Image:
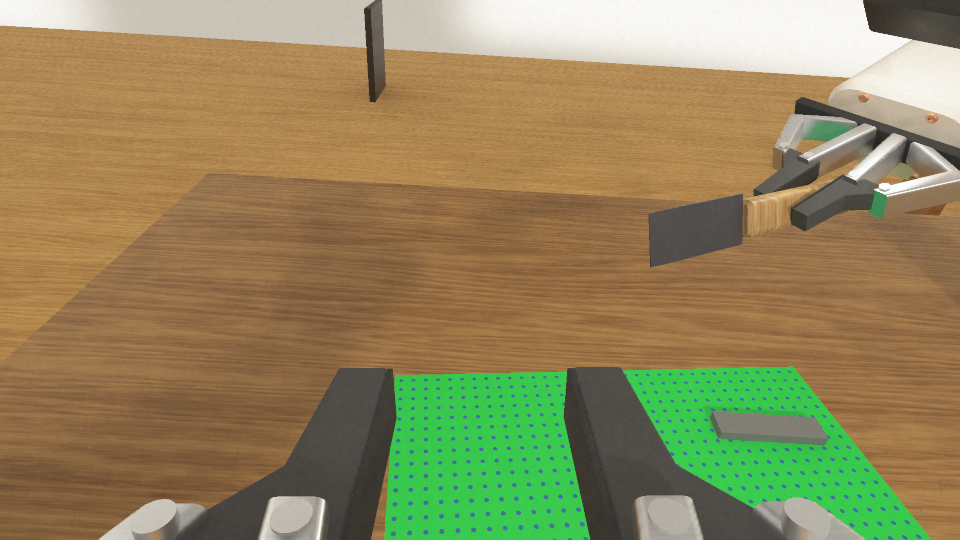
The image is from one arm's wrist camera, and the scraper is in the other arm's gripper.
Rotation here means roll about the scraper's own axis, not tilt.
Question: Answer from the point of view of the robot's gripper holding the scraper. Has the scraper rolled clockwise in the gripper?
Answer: yes
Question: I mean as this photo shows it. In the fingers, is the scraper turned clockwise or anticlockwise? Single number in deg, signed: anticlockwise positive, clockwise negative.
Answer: 21.3
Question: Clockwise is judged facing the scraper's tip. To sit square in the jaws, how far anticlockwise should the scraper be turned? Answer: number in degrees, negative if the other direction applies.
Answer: -21.3
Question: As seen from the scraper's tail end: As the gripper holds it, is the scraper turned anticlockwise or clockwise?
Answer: clockwise
